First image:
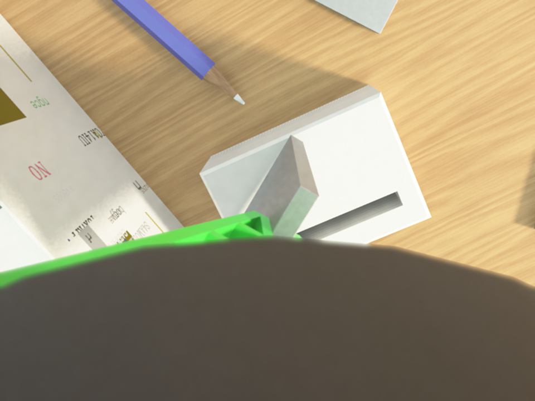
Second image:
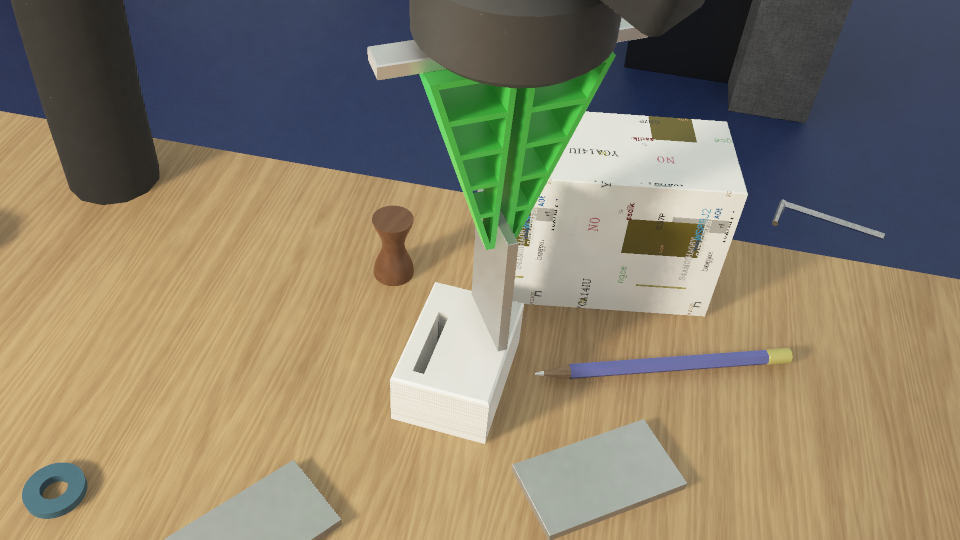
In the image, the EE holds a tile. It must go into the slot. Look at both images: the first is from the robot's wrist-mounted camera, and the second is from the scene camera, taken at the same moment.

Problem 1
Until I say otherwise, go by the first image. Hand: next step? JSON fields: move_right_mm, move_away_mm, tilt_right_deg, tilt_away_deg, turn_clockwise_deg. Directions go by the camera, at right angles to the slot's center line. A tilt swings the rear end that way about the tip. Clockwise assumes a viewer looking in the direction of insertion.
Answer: {"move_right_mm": 26.3, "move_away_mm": 15.4, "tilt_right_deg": -2, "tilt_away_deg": 1, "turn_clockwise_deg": 35}
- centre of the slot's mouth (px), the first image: (347, 220)
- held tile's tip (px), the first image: (267, 186)
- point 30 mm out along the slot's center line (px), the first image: (356, 251)
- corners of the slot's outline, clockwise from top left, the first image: (292, 234), (397, 190), (403, 205), (298, 248)
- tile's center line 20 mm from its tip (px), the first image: (267, 202)
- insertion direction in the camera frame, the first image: [0.04, -0.28, 0.96]
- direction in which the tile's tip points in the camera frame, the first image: [0.01, -0.27, 0.96]
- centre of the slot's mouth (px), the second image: (431, 341)
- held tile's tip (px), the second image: (488, 321)
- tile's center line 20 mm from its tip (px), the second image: (491, 293)
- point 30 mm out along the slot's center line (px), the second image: (432, 298)
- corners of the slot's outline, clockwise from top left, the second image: (438, 311), (449, 314), (424, 374), (412, 370)
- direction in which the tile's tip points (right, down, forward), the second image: [-0.05, 0.69, 0.72]
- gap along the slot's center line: 2.2 mm
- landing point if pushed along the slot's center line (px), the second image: (488, 324)
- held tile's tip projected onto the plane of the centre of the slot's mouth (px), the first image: (268, 184)

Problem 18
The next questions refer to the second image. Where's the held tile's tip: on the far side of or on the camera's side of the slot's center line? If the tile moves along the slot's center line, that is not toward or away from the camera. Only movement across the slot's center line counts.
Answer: far side

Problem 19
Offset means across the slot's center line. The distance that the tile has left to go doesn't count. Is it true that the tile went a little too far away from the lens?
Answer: Yes
